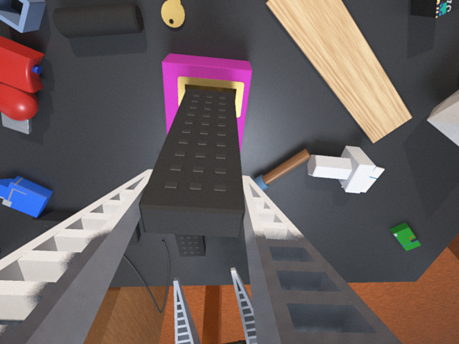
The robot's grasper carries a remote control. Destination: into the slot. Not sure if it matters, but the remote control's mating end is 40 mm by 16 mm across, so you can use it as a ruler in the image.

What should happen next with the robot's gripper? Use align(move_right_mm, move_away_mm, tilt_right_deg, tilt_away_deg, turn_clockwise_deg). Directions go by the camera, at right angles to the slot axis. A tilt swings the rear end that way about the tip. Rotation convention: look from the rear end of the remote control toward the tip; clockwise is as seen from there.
align(0.0, 0.0, 0, 0, 0)

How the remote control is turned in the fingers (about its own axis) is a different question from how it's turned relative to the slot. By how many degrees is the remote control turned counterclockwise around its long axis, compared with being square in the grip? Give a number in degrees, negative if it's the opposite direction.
0

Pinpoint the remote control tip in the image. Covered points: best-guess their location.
[210, 99]

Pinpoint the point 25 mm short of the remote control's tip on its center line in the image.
[208, 110]

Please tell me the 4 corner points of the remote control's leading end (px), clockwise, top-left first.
[188, 89], [232, 93], [231, 108], [188, 105]

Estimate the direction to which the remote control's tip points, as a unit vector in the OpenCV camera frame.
[-0.01, -0.60, 0.80]

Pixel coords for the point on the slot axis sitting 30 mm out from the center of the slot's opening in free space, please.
[208, 111]

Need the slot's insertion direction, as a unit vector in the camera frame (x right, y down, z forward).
[-0.01, -0.60, 0.80]

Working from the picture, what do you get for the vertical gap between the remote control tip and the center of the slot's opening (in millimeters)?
4

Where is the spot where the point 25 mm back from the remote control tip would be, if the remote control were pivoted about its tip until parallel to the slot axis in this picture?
[208, 110]

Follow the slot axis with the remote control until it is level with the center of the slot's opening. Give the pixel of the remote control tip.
[210, 98]
